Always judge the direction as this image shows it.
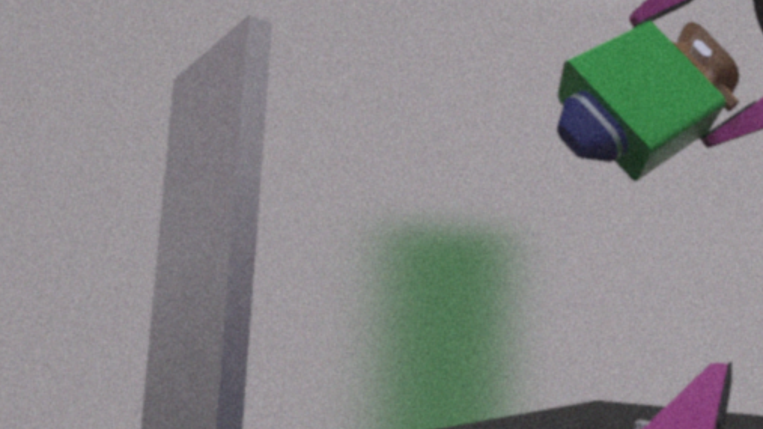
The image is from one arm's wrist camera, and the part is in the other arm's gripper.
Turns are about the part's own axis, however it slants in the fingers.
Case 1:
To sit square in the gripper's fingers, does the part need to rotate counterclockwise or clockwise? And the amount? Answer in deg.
Clockwise, 20 degrees

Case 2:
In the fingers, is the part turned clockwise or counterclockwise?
Counterclockwise
